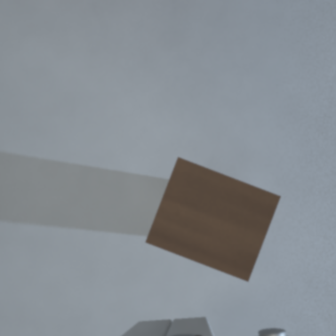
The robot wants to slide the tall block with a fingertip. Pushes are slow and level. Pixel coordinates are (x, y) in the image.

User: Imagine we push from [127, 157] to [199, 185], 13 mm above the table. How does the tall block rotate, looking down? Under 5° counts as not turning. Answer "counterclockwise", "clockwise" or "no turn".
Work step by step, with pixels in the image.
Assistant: In the image, it goes mostly right.
The center of mass is at [210, 215].
The push's line passes above the center of mass.
Pushing right, above the center of mass, turns it clockwise.
Answer: clockwise
